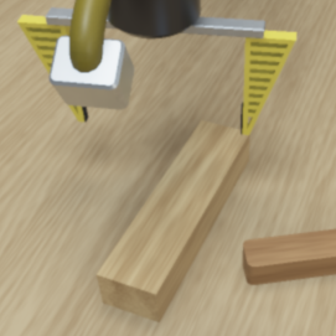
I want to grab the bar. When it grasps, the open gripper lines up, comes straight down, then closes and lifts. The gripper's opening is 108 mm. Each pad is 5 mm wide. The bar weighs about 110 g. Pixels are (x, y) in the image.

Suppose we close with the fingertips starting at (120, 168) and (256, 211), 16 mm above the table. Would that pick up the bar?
Yes.
